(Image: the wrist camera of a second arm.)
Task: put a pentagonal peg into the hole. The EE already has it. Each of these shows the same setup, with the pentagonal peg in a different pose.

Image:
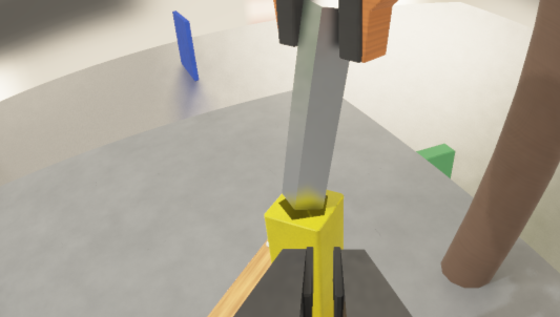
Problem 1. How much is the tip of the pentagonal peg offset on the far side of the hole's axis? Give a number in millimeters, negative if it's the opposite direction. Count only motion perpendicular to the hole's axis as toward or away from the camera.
+2.9
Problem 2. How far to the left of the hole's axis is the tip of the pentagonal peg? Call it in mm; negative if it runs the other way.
-0.5
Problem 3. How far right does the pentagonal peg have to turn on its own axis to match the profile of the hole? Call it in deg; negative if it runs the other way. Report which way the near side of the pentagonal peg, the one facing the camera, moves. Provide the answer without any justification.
-1
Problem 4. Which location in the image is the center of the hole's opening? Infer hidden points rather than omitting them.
x=304, y=204

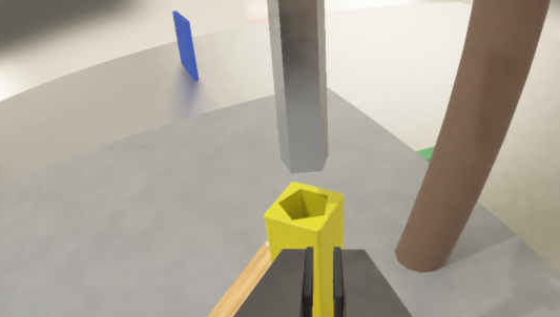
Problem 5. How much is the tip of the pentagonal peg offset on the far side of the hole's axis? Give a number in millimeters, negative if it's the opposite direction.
+1.9
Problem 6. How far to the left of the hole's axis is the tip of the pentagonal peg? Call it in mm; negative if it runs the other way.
-1.3
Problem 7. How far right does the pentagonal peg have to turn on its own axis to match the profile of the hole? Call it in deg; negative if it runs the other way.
+5
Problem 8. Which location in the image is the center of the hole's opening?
x=304, y=204

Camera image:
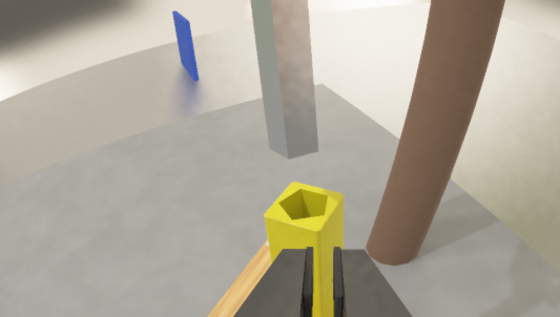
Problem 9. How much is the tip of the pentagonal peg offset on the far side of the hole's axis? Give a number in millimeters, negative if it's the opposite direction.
-0.5
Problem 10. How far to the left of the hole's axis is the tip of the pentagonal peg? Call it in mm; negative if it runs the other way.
+1.9
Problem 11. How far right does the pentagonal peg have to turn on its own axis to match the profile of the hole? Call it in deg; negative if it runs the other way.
-12
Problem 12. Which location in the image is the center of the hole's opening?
x=304, y=204
